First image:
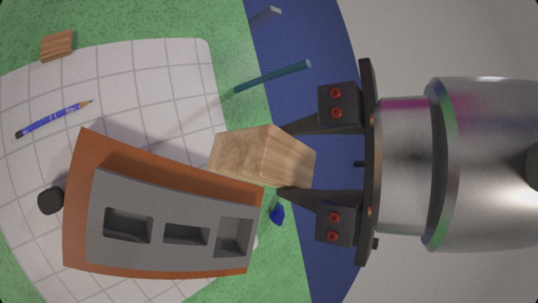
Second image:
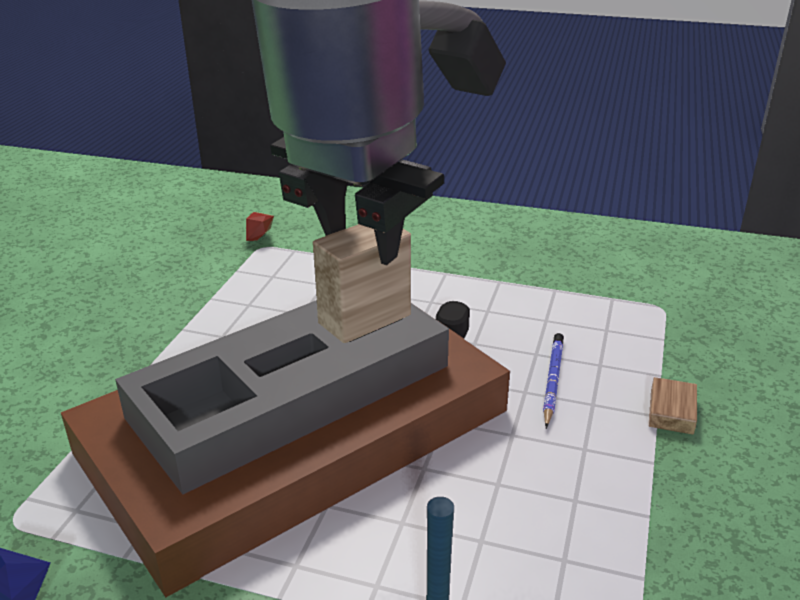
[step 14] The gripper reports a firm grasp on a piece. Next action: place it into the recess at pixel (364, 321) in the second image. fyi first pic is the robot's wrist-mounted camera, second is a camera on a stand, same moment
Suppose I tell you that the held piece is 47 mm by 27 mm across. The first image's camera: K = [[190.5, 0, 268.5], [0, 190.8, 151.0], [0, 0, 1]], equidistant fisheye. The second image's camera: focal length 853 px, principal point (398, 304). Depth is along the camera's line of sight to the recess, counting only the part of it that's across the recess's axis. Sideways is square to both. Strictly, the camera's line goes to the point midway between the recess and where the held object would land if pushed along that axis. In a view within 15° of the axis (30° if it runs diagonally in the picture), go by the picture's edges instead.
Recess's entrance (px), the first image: (128, 226)
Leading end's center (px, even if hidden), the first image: (236, 160)
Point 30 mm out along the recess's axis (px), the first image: (132, 239)
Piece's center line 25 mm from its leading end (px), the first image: (259, 161)
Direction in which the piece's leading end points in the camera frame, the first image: [-0.73, 0.02, 0.69]
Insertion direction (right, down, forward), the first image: [-0.73, 0.02, 0.69]
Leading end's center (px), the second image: (364, 318)
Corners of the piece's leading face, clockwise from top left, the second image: (318, 322), (383, 296), (410, 315), (344, 343)
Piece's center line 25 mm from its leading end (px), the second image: (363, 280)
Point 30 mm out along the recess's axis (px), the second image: (363, 284)
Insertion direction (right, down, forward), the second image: [0.01, 0.84, 0.54]
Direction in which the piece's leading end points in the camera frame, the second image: [0.01, 0.84, 0.54]
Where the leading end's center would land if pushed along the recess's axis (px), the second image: (367, 412)
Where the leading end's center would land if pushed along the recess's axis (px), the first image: (197, 158)

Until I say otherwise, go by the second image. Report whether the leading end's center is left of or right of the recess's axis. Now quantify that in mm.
0 mm

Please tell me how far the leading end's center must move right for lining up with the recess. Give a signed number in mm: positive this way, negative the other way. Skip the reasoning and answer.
0

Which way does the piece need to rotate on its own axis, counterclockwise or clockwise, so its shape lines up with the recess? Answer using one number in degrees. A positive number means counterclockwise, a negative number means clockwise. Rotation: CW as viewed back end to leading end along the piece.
0

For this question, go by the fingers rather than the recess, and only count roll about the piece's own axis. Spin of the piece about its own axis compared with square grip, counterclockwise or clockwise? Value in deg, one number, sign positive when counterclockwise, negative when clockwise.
-17

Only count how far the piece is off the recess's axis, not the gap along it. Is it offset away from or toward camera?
Toward

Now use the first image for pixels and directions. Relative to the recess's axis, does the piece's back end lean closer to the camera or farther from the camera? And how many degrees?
0 deg
